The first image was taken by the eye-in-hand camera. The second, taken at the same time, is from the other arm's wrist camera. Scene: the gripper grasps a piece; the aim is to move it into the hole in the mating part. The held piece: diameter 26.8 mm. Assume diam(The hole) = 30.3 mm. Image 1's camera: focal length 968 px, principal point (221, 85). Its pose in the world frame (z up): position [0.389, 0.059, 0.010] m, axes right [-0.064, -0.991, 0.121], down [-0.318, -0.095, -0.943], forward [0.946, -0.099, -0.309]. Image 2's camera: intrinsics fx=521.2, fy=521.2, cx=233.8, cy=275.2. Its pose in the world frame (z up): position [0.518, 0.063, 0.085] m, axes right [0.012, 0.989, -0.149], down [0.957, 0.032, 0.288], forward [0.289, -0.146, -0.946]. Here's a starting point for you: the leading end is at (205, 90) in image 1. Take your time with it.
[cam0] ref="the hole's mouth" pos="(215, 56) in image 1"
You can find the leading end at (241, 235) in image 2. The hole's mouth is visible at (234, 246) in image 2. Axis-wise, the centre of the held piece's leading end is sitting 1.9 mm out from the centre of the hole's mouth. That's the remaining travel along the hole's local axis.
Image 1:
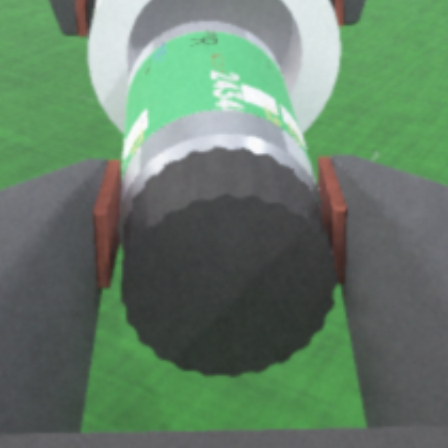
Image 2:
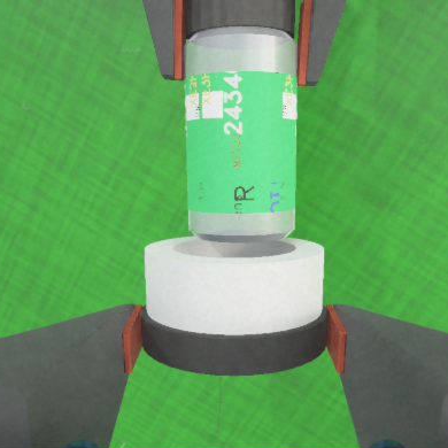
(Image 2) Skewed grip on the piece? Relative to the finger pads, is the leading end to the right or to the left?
right
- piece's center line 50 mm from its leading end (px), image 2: (240, 23)
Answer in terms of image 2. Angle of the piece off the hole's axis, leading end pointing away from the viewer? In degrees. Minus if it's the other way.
0
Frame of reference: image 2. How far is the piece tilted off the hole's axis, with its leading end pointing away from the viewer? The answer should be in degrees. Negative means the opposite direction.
0
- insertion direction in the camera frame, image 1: [-0.05, -0.39, 0.92]
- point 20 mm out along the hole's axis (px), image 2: (234, 163)
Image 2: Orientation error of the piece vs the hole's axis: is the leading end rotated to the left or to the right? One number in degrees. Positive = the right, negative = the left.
+1
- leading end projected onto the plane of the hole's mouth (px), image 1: (205, 86)
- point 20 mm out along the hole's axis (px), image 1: (221, 103)
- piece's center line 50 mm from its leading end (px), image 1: (224, 248)
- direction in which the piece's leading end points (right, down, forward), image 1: [-0.06, -0.39, 0.92]
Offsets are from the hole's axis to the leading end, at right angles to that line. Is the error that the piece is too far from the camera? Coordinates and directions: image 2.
Yes
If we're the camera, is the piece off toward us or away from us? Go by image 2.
away from us
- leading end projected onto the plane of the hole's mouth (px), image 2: (241, 243)
